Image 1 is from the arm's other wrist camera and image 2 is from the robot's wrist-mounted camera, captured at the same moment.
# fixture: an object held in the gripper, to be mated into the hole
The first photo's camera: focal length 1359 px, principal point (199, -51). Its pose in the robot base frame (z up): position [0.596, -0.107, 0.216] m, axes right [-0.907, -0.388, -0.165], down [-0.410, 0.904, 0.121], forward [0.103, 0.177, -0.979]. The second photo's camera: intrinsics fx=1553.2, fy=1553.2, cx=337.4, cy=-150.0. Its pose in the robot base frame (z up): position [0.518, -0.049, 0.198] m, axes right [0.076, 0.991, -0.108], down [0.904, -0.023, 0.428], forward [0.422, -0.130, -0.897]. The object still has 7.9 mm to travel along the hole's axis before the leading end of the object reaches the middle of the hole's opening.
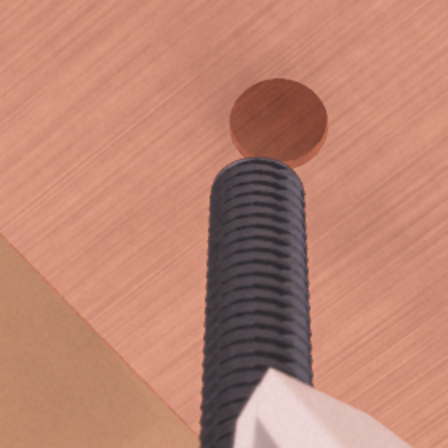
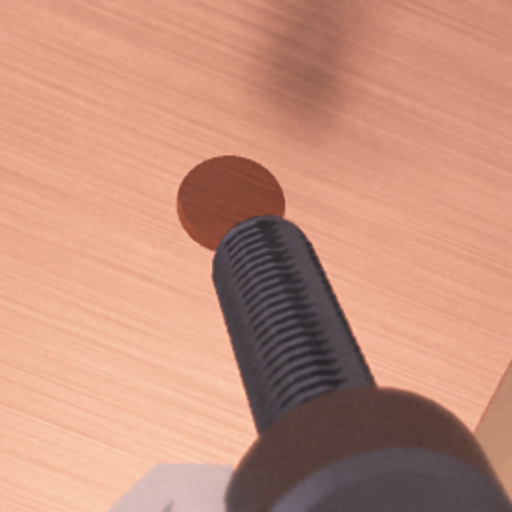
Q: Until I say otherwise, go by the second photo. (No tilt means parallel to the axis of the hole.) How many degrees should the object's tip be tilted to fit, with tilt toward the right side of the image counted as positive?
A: 12°
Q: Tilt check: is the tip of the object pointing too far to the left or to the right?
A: left
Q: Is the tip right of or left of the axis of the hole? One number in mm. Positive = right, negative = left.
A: 3
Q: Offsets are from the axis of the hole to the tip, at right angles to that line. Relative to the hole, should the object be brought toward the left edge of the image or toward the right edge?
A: It should be brought toward the left edge.
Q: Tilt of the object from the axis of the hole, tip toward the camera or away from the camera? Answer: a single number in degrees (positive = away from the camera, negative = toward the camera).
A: 9
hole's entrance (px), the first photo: (278, 124)
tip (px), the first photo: (257, 190)
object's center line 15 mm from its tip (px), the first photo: (257, 325)
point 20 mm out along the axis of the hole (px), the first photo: (283, 230)
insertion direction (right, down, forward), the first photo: [0.04, -0.27, 0.96]
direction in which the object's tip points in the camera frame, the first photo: [0.04, -0.51, 0.86]
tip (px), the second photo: (262, 263)
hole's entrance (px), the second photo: (230, 205)
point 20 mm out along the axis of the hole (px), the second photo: (201, 349)
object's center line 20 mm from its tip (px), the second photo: (311, 392)
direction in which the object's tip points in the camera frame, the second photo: [-0.20, -0.14, 0.97]
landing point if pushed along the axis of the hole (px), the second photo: (270, 212)
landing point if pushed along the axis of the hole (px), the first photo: (257, 152)
